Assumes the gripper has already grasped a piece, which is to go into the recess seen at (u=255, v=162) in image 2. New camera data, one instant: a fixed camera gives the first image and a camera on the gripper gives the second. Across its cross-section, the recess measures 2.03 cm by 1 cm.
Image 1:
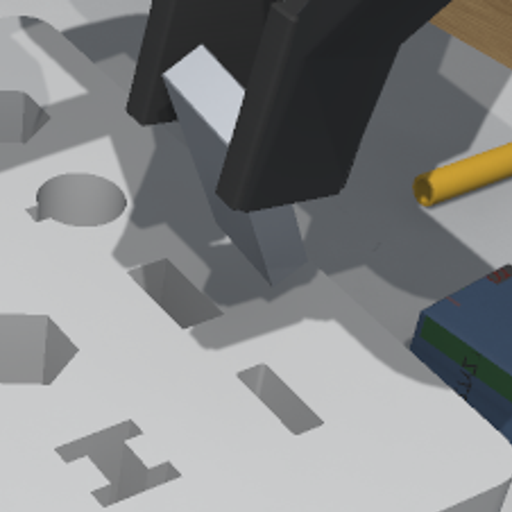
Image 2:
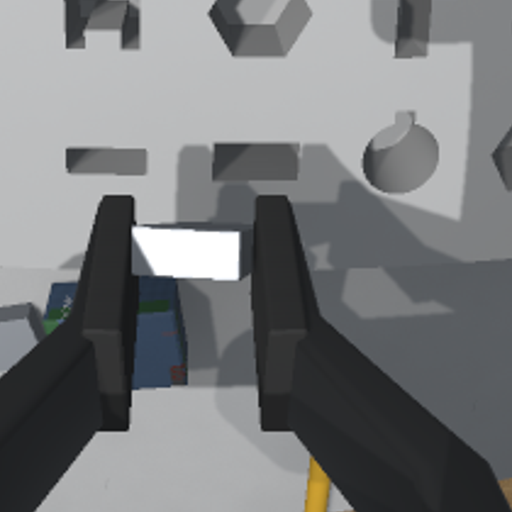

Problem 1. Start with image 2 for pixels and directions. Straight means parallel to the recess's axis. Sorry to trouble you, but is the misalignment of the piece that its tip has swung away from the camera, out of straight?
Yes

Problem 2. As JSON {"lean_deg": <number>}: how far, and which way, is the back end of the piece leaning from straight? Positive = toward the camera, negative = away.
{"lean_deg": 30}

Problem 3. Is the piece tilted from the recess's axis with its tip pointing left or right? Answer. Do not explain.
right

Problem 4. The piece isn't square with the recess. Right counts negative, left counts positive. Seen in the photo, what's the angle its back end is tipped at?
7°

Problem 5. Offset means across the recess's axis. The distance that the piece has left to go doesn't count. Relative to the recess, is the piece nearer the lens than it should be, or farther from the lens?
Farther

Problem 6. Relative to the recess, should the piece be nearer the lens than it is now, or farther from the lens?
Nearer
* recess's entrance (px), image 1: [174, 292]
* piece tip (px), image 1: [261, 242]
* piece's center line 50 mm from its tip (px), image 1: [218, 107]
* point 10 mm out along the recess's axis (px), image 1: [180, 252]
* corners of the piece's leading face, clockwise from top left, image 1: [216, 224], [250, 198], [308, 261], [273, 288]
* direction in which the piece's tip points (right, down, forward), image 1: [0.29, 0.29, 0.91]
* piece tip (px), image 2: [229, 241]
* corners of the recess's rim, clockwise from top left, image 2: [212, 143], [299, 142], [297, 180], [212, 181]
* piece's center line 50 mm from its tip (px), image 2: [189, 252]
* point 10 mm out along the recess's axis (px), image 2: [259, 181]
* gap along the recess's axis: 11.6 mm
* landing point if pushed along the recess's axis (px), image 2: [227, 216]
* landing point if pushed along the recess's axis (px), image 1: [252, 289]

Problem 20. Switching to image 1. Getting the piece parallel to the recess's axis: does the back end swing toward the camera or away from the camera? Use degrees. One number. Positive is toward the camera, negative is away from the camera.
-28
